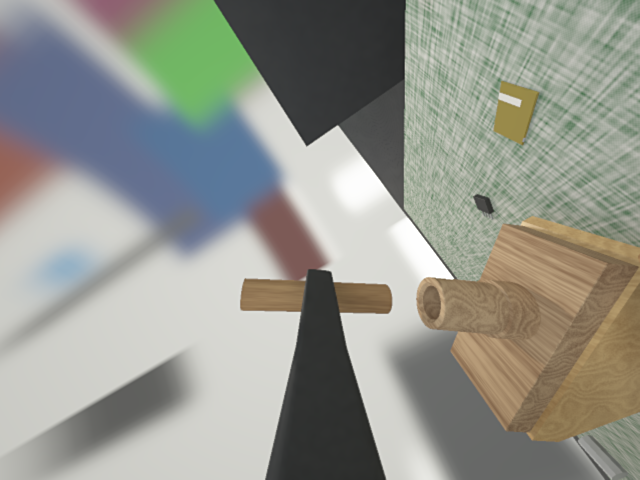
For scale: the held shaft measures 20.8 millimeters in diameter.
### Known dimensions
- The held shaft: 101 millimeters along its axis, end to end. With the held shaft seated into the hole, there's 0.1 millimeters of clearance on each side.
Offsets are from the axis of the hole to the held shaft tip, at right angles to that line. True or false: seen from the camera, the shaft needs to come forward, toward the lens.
True
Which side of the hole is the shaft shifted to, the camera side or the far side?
The far side, 20.9 mm.
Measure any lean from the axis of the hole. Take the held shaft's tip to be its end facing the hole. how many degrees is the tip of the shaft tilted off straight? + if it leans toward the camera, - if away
-3.4°
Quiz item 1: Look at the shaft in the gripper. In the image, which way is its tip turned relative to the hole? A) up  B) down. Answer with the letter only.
A
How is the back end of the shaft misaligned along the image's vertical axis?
Tilted down
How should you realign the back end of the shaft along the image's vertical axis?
Tilt it up
